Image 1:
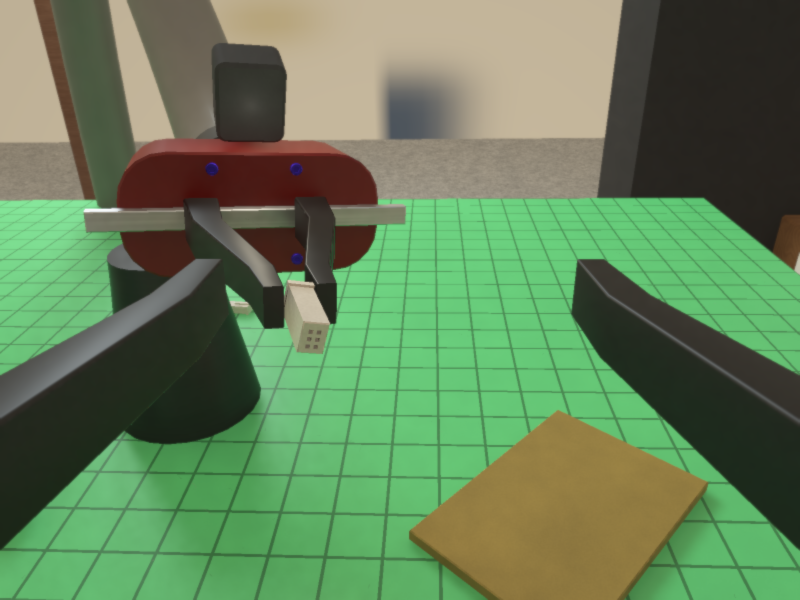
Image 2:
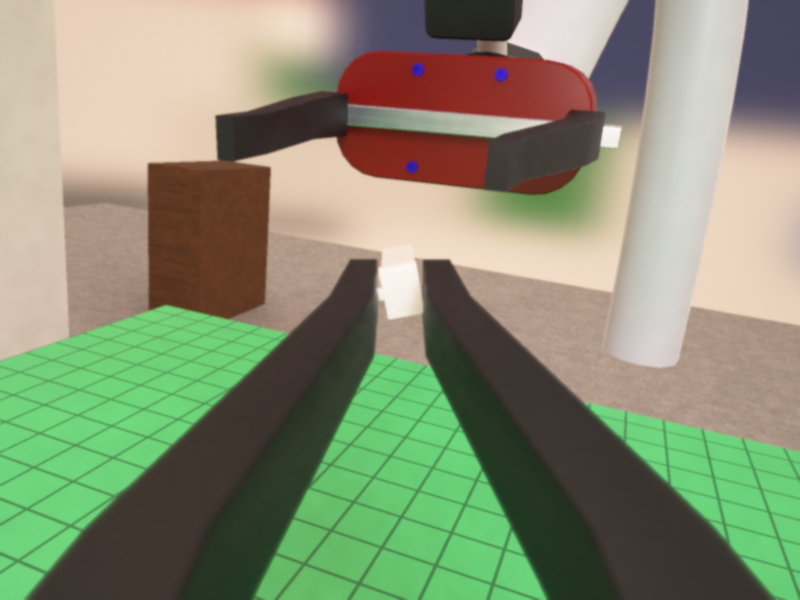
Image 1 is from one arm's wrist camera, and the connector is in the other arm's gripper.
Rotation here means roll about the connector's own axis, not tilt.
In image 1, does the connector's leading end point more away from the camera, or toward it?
toward

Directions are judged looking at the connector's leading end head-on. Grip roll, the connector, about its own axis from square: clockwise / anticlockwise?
clockwise

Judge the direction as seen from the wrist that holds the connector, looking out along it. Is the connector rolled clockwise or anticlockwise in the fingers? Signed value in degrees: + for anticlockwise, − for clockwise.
10

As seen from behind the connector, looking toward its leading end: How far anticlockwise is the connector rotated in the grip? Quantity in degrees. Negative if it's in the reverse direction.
10
